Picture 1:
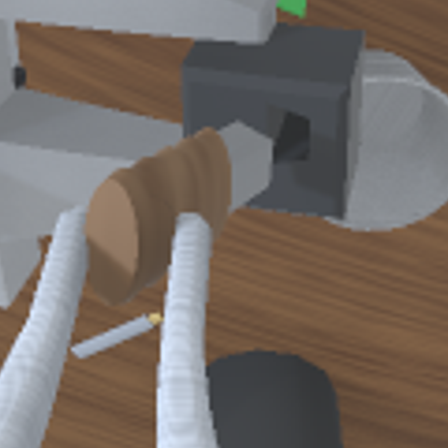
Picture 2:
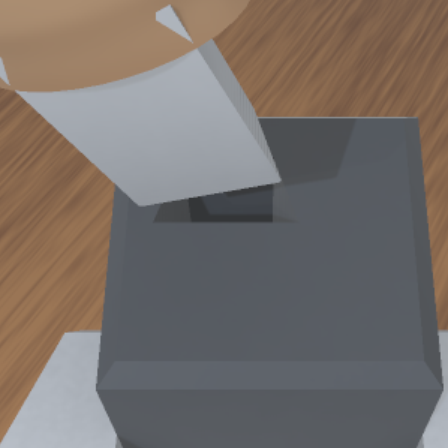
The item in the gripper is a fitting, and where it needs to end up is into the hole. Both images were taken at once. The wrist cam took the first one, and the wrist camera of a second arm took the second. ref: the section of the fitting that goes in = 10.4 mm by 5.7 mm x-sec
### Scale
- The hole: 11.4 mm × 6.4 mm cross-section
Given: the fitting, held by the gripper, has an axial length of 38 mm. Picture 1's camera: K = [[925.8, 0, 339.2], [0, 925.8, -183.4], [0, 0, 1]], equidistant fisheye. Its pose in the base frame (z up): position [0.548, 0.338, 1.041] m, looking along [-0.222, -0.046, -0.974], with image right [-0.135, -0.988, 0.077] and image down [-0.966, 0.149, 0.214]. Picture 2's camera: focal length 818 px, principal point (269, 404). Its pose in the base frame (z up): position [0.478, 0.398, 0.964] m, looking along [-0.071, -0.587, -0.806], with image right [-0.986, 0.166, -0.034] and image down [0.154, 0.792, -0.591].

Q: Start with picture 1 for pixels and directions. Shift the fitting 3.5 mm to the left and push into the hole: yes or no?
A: No. That move goes the wrong way. Swing the fitting's tail end 16° to the right and 14° further from the camera, pivoting on its tip. Move the fitting 3.5 mm to the right. Then guide it straight in.

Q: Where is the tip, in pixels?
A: (254, 158)

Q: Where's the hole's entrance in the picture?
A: (288, 137)

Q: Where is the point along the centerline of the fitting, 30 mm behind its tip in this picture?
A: (146, 223)

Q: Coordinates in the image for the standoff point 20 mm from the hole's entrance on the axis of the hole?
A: (258, 218)

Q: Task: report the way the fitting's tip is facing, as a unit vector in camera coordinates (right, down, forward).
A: [0.32, 0.08, 0.94]

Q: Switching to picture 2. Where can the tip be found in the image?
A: (209, 158)

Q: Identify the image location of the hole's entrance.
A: (226, 189)

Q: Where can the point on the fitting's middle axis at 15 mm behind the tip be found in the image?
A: (104, 22)

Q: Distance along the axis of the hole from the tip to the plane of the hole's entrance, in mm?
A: 7.6 mm

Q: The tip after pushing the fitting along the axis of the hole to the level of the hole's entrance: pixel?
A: (216, 224)

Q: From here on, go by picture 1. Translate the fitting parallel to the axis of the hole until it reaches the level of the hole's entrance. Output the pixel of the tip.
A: (265, 130)
